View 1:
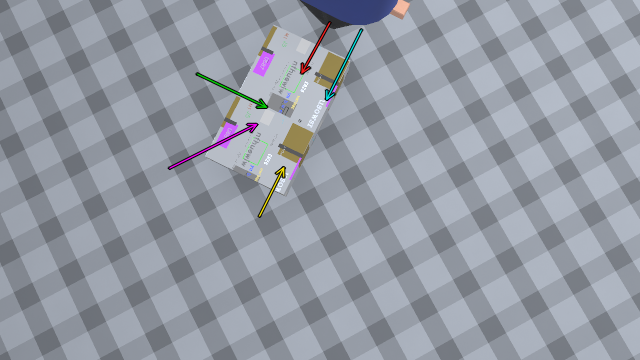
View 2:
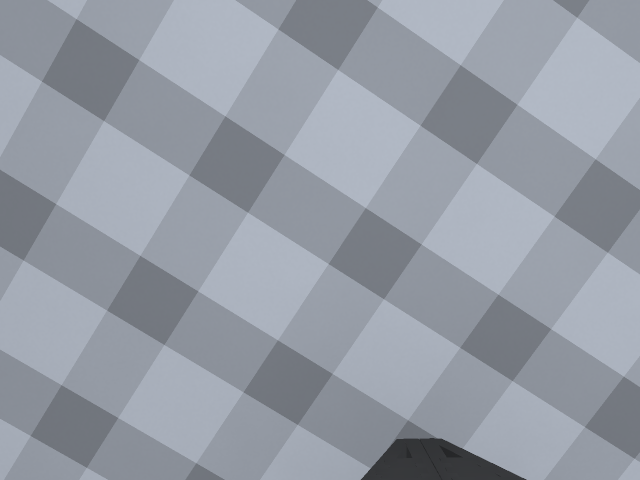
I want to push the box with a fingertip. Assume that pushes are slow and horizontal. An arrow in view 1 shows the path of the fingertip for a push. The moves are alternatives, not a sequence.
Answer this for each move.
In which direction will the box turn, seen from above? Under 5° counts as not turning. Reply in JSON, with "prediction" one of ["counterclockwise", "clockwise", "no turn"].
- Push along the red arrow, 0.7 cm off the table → {"prediction": "no turn"}
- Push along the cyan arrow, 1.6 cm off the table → {"prediction": "clockwise"}
